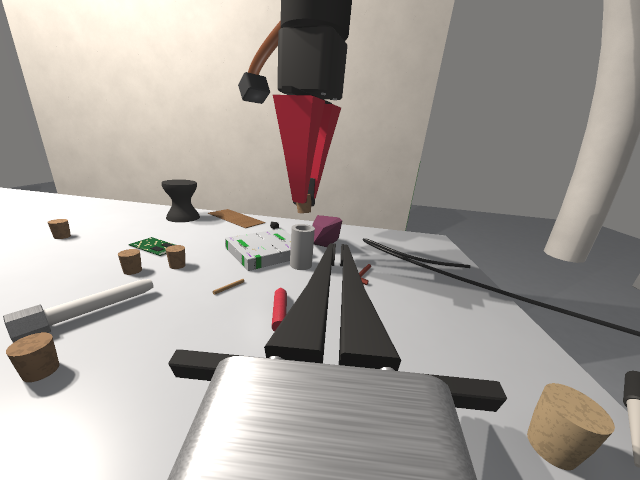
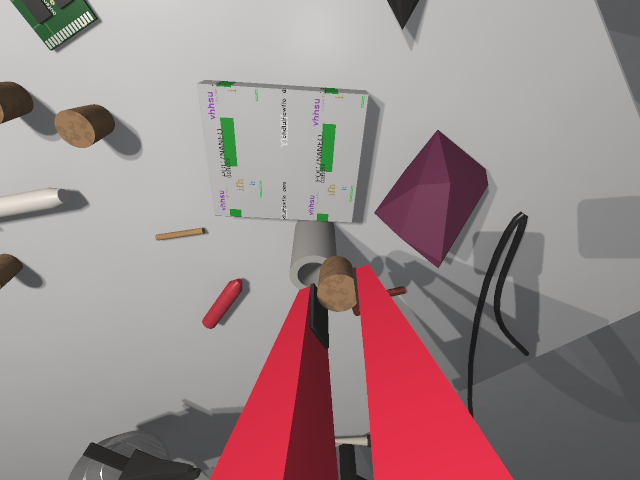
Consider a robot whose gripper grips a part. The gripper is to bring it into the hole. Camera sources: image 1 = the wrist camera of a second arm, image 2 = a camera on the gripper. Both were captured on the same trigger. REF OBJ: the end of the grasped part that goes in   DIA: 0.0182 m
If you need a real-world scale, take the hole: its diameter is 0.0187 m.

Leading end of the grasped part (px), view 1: (304, 212)
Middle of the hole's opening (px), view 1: (303, 227)
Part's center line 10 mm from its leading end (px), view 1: (303, 204)
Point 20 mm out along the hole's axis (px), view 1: (304, 211)
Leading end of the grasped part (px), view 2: (336, 270)
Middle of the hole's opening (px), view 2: (313, 275)
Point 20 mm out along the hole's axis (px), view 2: (313, 300)
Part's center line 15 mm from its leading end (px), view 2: (337, 285)
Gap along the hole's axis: 13.8 mm
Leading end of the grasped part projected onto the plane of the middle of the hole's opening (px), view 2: (335, 255)
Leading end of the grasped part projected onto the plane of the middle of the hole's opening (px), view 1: (303, 222)
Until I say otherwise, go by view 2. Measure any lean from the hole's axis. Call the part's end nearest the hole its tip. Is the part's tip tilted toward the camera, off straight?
No.
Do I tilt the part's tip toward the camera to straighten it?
Yes.
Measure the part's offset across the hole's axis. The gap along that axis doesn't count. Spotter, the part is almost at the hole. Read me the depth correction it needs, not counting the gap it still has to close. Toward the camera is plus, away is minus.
-14.0 mm
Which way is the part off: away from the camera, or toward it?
toward
